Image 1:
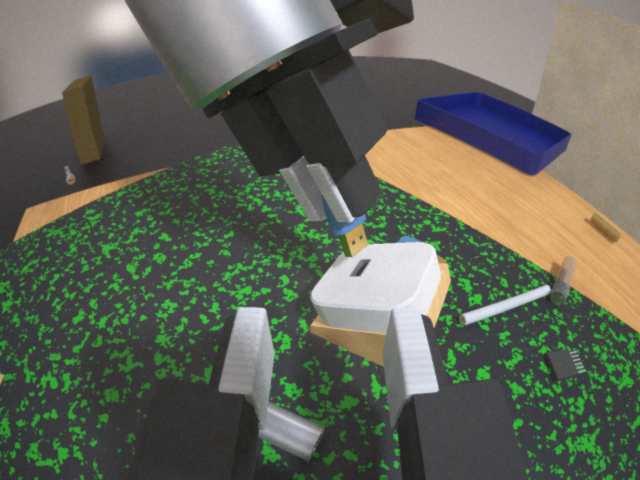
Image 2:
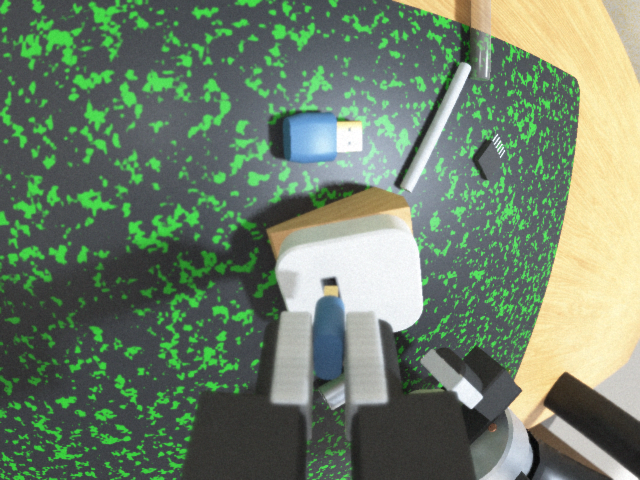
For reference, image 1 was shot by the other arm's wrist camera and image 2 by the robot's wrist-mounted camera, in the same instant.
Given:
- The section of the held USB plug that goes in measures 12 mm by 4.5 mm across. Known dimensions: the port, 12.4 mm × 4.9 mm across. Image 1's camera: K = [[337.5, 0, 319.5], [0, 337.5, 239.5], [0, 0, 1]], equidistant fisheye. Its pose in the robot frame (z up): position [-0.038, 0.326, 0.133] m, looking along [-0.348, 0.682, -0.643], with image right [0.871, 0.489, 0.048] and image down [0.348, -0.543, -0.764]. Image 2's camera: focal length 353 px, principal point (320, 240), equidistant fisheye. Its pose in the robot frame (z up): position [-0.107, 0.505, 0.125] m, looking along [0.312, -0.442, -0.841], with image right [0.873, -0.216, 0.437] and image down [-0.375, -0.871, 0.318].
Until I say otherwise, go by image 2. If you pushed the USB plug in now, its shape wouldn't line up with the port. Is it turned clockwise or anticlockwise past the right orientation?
It's turned clockwise past it.
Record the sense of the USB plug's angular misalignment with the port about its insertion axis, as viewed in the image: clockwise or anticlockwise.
clockwise
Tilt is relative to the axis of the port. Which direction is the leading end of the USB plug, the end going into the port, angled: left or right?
right
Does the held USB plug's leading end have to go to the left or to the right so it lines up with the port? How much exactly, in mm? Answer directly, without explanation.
0.3 mm right
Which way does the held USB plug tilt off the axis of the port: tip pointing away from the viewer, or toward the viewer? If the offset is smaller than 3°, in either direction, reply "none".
away
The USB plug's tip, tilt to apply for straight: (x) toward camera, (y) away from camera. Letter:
x
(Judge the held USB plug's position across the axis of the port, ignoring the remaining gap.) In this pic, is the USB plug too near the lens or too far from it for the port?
Too near
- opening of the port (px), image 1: (360, 267)
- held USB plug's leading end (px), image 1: (357, 251)
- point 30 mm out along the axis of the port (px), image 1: (338, 210)
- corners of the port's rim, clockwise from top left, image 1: (361, 259), (370, 259), (359, 276), (350, 276)
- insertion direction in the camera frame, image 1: [0.36, 0.84, 0.41]
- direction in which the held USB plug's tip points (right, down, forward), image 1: [0.31, 0.90, 0.31]
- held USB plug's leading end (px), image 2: (331, 301)
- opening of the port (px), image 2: (331, 292)
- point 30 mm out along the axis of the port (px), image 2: (332, 351)
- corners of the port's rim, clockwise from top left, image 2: (321, 279), (335, 277), (341, 304), (328, 306)
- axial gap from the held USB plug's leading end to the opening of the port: 7.8 mm
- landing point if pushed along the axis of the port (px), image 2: (330, 288)
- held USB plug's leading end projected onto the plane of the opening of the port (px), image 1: (362, 265)
